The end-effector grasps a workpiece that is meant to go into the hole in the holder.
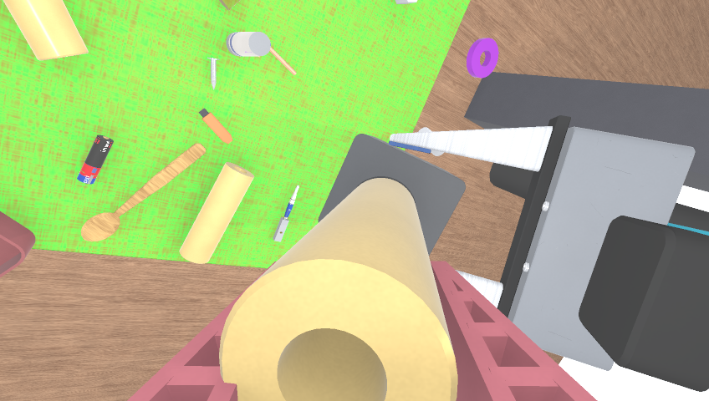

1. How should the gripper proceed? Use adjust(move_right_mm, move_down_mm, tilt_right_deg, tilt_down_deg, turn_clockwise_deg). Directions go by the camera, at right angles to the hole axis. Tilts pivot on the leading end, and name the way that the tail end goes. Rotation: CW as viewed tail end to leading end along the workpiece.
adjust(0.0, -0.3, 0, 1, 0)
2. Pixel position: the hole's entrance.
[381, 210]
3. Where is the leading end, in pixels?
[380, 212]
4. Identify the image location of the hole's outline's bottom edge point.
[380, 244]
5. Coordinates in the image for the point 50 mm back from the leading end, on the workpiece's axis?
[373, 238]
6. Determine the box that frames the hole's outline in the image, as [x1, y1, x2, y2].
[347, 176, 416, 244]
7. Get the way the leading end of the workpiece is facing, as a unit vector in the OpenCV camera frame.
[0.14, -0.16, 0.98]
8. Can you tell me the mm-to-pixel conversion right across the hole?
1.9
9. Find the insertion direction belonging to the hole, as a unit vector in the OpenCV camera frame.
[0.14, -0.17, 0.98]
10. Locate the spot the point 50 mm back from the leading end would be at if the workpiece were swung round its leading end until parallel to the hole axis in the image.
[373, 240]
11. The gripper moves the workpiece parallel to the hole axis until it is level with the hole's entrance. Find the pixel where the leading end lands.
[381, 211]
